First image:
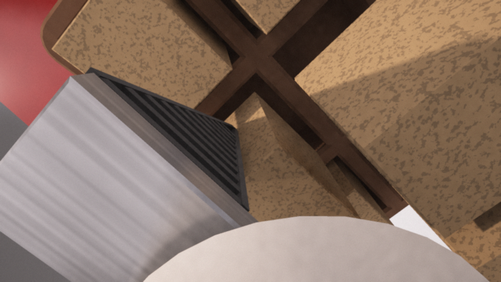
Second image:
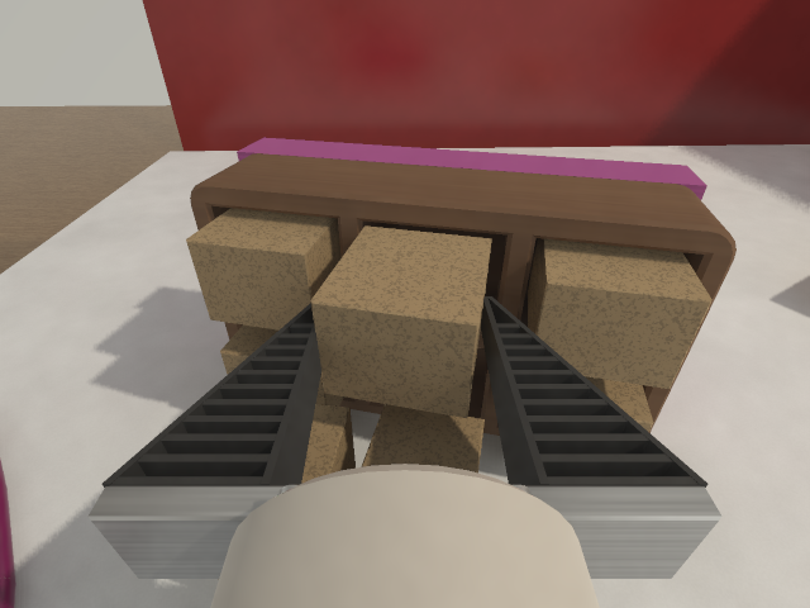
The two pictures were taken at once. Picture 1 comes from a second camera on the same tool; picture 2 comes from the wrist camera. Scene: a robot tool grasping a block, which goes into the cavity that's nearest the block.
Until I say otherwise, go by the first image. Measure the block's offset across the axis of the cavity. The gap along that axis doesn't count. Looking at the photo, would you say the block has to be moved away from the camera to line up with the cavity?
No
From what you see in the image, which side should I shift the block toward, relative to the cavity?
The right
